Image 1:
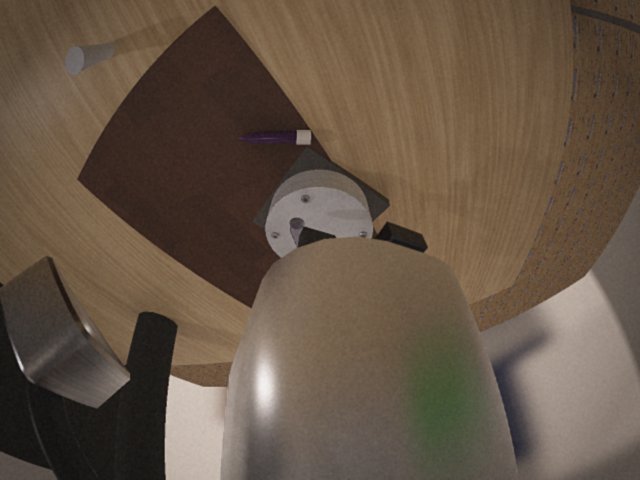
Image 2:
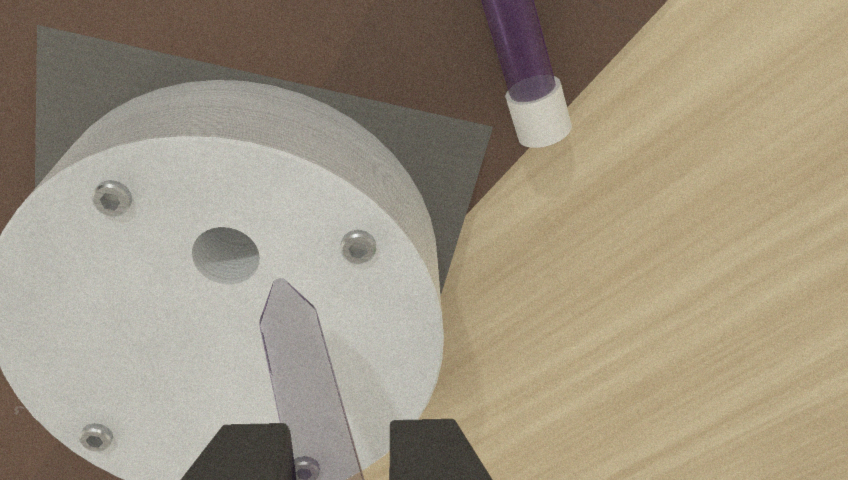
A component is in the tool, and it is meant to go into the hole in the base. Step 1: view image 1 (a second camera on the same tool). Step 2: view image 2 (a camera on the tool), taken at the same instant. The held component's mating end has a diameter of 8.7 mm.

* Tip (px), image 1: x=293, y=223
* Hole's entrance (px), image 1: x=297, y=223
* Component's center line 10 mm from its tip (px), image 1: x=297, y=231
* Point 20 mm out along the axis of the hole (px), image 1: x=294, y=241
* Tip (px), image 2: x=279, y=283
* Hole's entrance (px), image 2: x=225, y=256
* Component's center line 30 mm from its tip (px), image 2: x=318, y=442
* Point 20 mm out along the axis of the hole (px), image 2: x=202, y=323
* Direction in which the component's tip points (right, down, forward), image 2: [-0.29, -0.65, 0.70]
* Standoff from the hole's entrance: 16.9 mm
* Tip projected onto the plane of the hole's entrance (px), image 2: x=291, y=229
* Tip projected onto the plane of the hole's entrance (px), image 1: x=295, y=209
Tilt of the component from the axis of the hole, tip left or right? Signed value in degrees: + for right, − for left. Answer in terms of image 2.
-19
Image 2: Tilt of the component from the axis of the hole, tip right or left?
Left
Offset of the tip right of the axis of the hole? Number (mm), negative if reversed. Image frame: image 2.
9.6
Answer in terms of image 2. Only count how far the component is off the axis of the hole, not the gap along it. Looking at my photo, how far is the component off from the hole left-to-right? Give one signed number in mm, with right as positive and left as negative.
+9.6 mm
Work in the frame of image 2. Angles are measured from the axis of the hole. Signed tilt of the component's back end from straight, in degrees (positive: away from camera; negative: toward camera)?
+7°
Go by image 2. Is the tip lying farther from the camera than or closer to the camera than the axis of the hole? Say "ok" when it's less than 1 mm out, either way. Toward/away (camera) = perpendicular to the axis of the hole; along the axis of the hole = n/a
Closer
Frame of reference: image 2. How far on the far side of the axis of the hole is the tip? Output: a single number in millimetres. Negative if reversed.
-8.8
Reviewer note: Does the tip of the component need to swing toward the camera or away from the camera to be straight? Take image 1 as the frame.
The tip needs to swing 12° toward the camera.
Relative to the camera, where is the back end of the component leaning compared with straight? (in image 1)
Toward the camera
